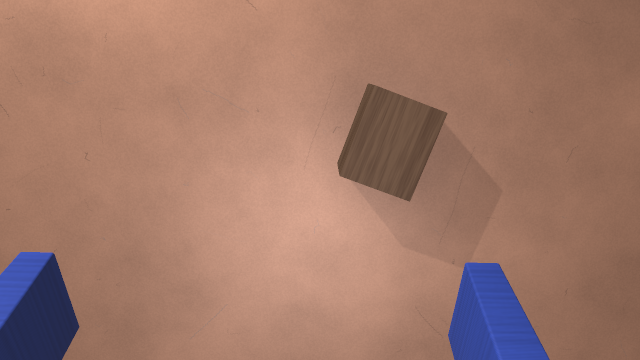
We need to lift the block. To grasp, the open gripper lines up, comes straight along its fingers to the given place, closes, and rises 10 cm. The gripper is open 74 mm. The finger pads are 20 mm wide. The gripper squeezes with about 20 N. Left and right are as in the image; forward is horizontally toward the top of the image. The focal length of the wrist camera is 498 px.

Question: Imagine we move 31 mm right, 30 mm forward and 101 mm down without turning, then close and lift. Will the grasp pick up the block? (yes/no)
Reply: yes

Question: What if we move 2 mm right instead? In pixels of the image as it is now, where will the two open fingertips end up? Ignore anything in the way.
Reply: (76, 292) and (464, 301)

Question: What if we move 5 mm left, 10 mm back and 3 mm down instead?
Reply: (57, 331) and (425, 339)

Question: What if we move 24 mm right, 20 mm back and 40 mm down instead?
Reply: (232, 295) and (498, 301)
